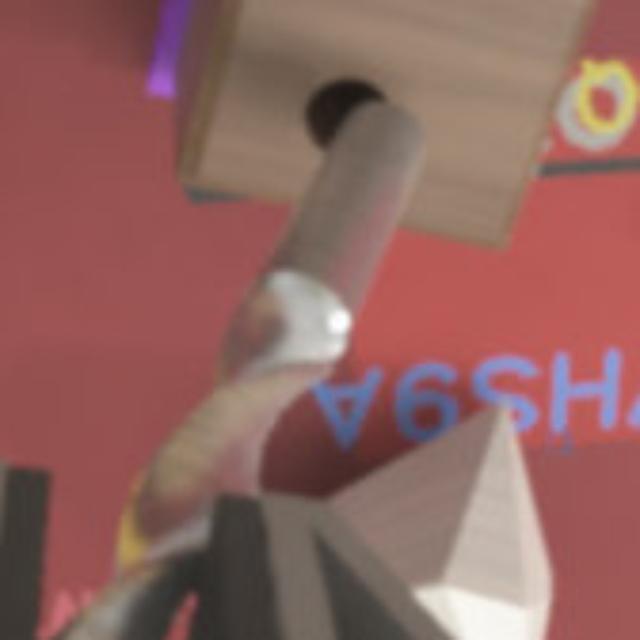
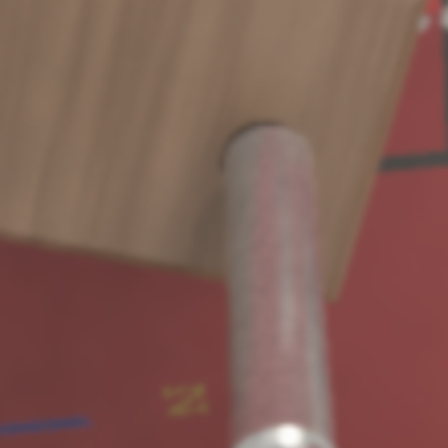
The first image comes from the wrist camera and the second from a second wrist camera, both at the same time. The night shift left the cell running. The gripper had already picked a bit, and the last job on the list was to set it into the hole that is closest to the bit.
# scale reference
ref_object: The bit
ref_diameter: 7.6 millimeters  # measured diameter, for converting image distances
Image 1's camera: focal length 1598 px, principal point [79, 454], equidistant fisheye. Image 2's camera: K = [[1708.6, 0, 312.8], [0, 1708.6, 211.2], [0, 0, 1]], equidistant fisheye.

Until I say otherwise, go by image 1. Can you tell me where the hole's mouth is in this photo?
[347, 118]

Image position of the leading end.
[384, 139]

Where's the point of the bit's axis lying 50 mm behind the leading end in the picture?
[230, 445]

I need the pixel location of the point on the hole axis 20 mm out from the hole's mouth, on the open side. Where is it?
[374, 224]

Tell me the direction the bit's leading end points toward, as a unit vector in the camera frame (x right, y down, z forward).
[0.34, -0.54, 0.77]

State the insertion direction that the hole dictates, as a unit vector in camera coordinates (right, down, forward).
[0.04, -0.60, 0.80]

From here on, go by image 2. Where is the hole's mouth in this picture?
[264, 162]

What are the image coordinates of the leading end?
[268, 154]

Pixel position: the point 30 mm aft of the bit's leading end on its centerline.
[281, 418]

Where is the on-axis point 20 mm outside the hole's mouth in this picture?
[286, 261]

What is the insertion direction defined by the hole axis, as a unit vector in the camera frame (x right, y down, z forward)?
[-0.11, -0.42, 0.90]

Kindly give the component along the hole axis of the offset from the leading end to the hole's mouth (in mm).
5 mm

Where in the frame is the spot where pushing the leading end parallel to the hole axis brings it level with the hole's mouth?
[263, 133]

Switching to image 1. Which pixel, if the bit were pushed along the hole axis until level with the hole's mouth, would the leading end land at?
[378, 117]

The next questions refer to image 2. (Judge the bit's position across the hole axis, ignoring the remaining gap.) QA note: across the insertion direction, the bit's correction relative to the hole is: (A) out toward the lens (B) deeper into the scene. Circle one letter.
B

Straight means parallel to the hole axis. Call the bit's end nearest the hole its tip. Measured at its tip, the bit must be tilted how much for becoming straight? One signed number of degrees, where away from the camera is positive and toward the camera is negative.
+17°

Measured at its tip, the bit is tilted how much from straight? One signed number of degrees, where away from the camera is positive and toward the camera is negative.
-17°

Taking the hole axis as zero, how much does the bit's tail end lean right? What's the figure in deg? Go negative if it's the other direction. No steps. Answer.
-6

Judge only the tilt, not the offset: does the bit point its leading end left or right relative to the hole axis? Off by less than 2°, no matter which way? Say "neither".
right

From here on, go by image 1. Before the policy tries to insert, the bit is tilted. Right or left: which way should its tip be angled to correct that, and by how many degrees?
Left, 16 degrees

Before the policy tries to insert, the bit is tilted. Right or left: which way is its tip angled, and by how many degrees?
Right, 16 degrees
